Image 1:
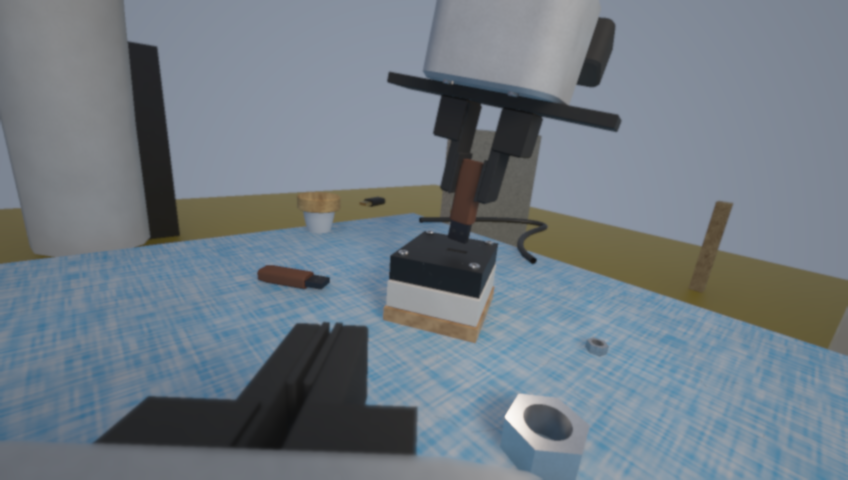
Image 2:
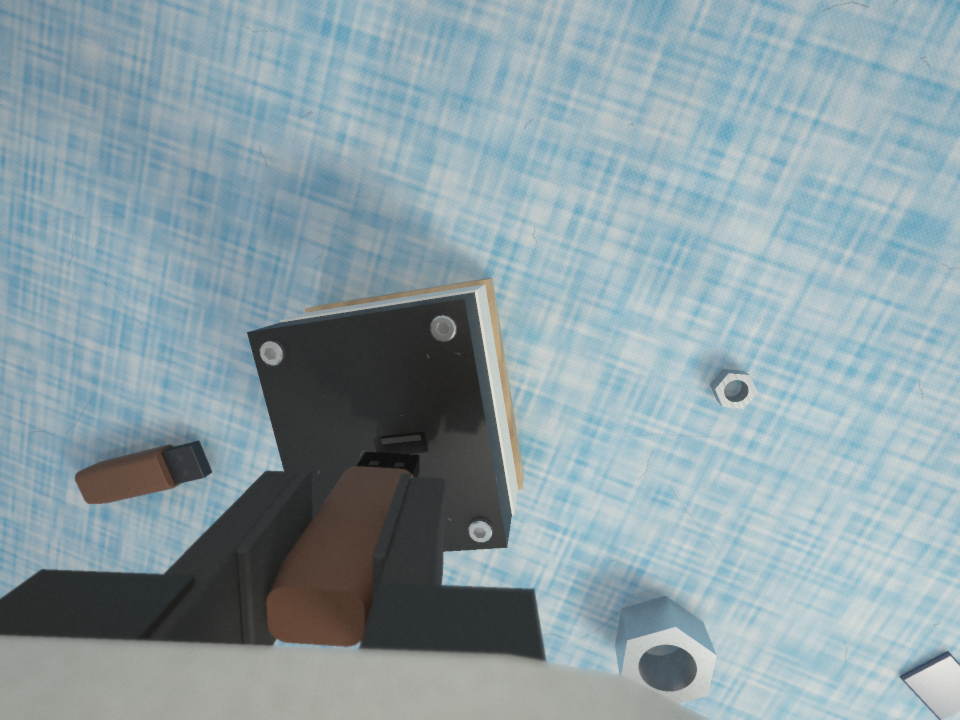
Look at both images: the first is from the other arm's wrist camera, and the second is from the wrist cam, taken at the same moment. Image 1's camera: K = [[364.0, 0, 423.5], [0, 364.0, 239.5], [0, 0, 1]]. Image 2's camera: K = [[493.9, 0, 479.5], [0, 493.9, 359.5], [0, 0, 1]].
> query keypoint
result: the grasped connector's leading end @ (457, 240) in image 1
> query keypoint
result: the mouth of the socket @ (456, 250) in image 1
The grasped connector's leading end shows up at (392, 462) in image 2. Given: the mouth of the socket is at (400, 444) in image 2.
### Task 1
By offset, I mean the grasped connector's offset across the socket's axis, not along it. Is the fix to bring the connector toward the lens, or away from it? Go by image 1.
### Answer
Away from the lens, 1 mm.
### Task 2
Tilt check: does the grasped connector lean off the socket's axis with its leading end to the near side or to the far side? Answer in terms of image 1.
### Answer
Far side
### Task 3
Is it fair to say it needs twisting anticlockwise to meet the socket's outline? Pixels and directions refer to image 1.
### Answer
Yes
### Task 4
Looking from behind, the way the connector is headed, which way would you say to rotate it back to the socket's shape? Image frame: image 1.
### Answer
Counterclockwise.
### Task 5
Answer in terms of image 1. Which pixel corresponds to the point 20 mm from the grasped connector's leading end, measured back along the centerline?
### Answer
(464, 207)
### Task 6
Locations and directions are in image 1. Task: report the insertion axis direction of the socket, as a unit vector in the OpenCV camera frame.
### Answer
[-0.08, 0.95, 0.29]
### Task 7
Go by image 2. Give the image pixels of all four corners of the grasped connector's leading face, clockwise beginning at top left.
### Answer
(365, 451), (419, 454), (419, 473), (365, 470)
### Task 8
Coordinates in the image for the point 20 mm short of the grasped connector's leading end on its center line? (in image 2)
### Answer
(369, 509)
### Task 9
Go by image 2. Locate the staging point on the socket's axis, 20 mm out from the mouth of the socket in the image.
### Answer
(369, 485)
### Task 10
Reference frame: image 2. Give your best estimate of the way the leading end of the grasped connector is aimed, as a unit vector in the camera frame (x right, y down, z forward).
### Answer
[0.04, -0.22, 0.97]
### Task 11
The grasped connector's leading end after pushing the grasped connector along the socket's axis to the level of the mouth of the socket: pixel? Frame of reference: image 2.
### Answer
(401, 449)
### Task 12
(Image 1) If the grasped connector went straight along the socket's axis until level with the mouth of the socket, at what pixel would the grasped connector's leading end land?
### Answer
(456, 251)
